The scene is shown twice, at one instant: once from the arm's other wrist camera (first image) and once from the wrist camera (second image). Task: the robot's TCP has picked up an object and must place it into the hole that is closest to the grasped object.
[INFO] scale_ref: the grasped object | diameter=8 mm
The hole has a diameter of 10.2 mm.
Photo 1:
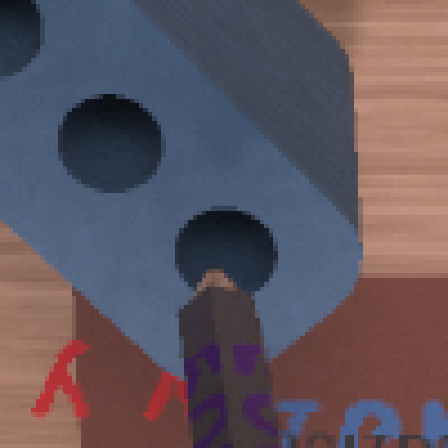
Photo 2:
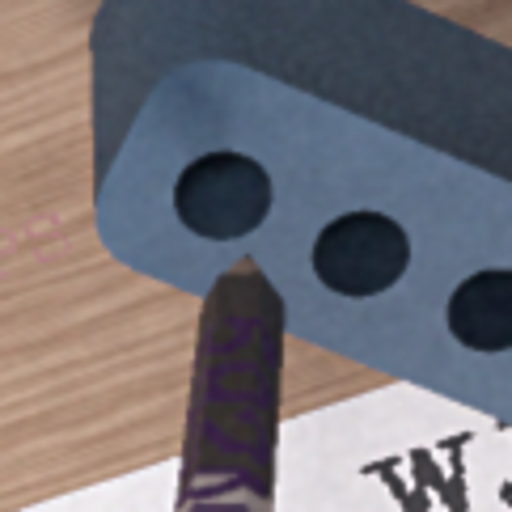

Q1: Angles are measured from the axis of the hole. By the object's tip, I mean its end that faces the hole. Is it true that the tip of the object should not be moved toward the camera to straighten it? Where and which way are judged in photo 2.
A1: No
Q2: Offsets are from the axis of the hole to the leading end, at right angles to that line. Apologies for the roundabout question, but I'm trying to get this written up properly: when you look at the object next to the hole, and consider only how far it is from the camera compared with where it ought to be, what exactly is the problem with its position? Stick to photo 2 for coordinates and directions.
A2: It's too far from the camera
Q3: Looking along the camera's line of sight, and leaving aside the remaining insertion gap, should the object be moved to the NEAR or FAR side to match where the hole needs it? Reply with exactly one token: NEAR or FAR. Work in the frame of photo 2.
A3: NEAR
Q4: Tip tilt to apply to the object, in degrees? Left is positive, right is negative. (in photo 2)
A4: +7°
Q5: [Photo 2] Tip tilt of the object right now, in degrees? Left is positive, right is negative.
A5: -7°
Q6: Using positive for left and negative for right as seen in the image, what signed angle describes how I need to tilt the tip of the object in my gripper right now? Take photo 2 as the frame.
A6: 7°
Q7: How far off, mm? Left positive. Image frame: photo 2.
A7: -1.4 mm
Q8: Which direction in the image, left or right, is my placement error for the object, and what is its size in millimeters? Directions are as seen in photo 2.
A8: Right, 1.4 mm
